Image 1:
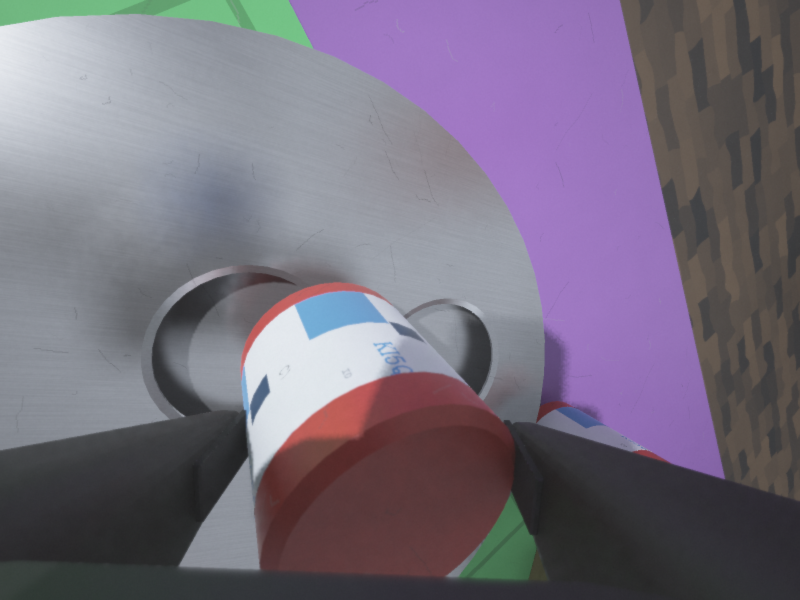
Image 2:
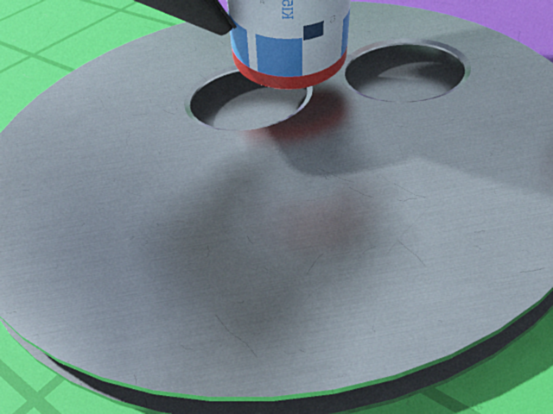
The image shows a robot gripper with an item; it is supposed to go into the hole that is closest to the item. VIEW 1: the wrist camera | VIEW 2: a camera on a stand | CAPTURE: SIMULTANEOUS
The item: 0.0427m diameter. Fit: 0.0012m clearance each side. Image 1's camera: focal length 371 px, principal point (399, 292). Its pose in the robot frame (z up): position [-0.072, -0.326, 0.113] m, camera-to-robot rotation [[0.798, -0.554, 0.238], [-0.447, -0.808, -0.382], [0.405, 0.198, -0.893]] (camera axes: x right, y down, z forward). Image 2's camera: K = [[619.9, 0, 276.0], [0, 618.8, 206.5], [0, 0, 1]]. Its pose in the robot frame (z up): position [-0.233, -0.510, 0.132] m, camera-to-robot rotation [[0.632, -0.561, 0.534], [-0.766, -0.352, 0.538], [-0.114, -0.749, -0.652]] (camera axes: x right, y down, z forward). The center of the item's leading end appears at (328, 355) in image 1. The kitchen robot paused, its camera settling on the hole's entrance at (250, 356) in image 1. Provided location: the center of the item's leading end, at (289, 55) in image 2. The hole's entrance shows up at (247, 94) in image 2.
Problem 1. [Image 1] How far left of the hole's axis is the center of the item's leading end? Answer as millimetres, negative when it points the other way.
-18.2

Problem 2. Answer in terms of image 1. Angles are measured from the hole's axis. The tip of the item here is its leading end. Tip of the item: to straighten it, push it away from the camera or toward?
Away

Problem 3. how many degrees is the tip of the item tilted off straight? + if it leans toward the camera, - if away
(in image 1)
+11°
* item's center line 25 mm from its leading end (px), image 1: (358, 418)
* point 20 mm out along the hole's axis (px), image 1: (254, 387)
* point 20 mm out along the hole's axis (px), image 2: (239, 45)
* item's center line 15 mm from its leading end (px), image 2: (289, 21)
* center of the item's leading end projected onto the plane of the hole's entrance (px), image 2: (292, 79)
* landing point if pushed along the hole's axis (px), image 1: (319, 342)

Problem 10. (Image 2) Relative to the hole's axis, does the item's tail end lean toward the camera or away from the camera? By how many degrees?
11° toward

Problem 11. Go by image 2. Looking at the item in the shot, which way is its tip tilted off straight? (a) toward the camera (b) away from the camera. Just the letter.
b
